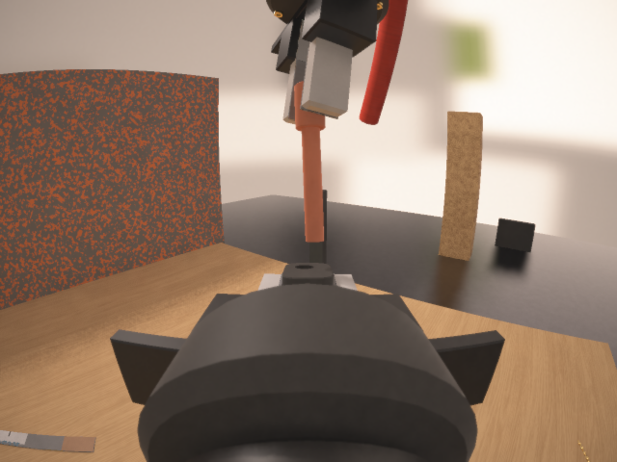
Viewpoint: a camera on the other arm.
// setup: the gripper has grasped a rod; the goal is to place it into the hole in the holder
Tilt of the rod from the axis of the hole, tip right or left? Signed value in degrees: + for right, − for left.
2
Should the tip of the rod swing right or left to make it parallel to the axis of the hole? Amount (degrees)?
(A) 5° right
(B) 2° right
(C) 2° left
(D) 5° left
C
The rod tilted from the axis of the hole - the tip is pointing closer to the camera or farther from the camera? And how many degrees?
1° farther
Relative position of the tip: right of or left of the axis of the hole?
right
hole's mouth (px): (304, 266)
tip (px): (314, 240)
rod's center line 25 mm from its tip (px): (312, 180)
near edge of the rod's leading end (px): (315, 242)
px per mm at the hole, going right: 2.4
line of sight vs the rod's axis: 82°
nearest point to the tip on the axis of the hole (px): (304, 241)
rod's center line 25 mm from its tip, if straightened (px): (315, 180)
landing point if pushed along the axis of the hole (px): (314, 265)
